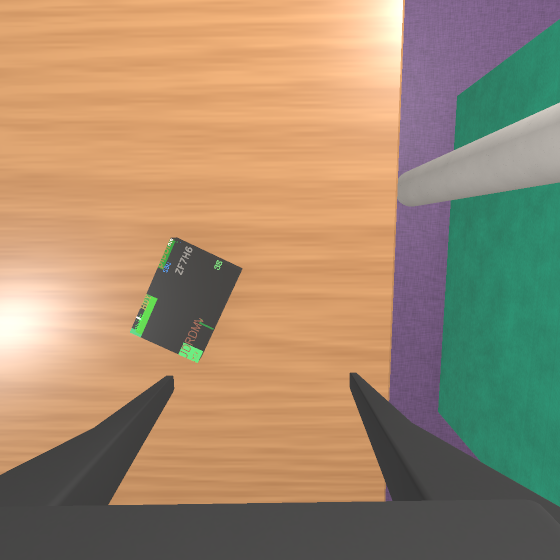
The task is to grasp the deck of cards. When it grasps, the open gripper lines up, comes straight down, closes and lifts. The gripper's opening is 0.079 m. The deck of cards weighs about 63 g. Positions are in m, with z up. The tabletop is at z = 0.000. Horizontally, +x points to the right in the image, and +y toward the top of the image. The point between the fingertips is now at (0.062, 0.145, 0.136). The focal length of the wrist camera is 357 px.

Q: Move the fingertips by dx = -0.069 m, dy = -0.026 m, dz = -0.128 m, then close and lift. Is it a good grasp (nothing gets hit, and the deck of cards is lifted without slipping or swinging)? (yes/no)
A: no

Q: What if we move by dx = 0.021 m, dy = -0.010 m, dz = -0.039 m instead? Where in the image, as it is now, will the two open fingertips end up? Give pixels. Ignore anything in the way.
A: (232, 369) and (372, 367)

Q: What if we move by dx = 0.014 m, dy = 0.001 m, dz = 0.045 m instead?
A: (177, 437) and (420, 433)

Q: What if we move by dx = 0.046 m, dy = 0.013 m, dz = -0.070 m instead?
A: (277, 315) and (401, 313)

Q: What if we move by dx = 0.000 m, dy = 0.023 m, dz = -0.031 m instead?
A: (189, 316) and (339, 313)

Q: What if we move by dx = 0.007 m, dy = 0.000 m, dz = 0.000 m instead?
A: (189, 382) and (364, 379)

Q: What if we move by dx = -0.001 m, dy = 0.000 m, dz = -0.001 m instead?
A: (172, 381) and (346, 378)

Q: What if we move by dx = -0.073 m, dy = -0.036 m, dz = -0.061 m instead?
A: (90, 394) and (215, 392)
